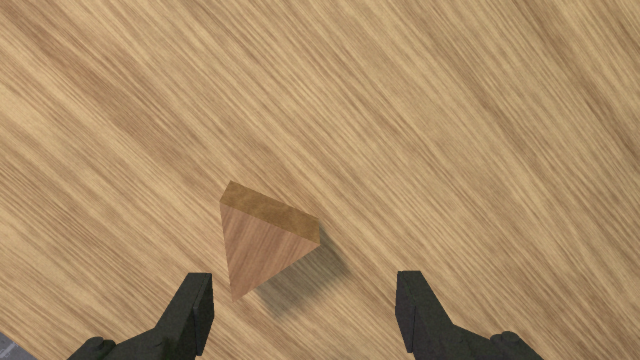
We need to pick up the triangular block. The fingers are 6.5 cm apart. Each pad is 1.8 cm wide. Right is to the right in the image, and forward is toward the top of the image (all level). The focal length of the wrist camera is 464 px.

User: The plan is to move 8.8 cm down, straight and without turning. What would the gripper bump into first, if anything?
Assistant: The triangular block

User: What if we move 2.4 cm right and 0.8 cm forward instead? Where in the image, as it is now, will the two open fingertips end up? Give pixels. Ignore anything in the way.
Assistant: [279, 274] and [462, 272]

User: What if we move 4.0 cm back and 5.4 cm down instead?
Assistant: [239, 309] and [371, 307]

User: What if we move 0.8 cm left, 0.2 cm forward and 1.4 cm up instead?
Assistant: [180, 311] and [380, 308]

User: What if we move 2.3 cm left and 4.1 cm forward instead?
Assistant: [133, 183] and [332, 183]

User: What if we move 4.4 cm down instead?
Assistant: [232, 243] and [377, 242]

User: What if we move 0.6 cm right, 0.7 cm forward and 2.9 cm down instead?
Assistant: [241, 241] and [399, 240]
